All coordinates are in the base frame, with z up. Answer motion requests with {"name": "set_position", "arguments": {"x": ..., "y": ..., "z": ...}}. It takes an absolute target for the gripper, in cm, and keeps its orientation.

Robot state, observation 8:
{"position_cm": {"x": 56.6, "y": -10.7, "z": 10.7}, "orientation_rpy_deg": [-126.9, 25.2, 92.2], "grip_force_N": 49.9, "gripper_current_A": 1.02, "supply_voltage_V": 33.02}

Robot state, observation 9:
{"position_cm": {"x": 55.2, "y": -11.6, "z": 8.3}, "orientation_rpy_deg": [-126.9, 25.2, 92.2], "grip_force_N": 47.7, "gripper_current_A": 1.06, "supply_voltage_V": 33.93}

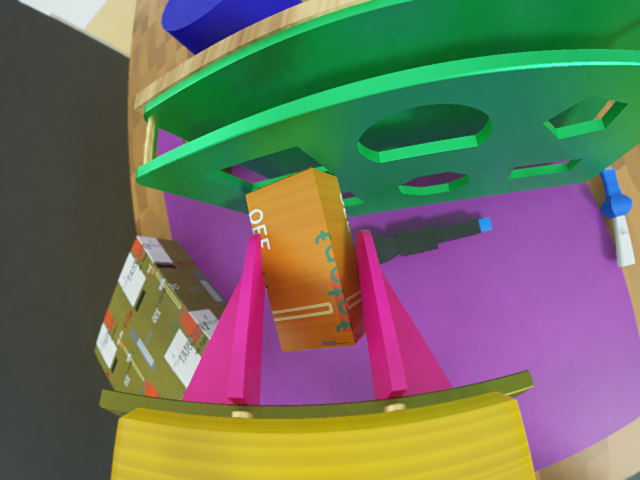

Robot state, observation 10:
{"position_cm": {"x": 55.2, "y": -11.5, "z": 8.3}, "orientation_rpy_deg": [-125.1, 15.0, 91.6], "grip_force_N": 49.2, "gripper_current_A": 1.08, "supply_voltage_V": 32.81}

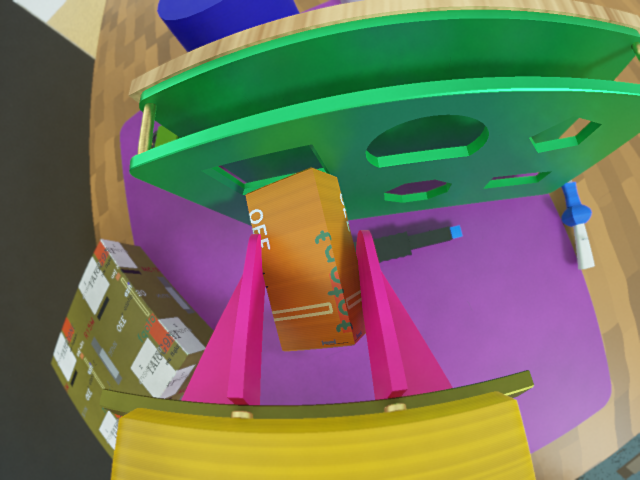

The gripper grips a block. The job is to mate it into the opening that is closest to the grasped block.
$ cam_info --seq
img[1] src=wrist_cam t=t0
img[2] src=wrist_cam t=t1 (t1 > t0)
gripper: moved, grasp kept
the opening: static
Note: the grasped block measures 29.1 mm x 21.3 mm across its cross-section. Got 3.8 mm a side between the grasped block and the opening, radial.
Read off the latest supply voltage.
32.81 V
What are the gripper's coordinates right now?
{"x": 55.2, "y": -11.5, "z": 8.3}
